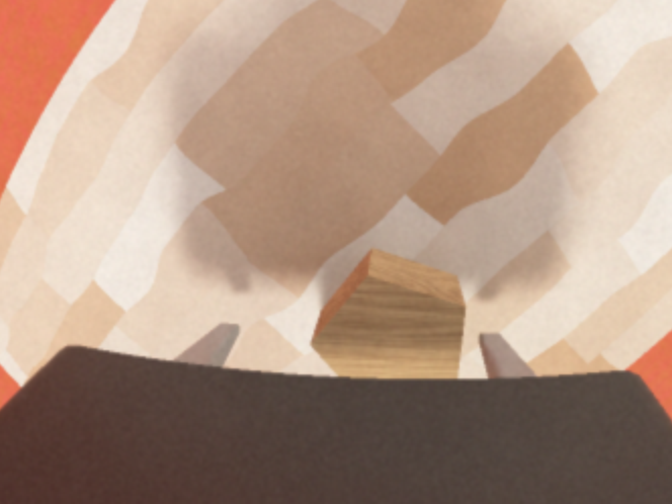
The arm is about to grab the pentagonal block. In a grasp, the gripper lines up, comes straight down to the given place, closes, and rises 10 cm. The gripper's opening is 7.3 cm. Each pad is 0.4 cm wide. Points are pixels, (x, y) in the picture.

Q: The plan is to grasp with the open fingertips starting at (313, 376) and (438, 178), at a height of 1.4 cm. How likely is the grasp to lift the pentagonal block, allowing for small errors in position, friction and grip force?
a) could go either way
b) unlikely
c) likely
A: a
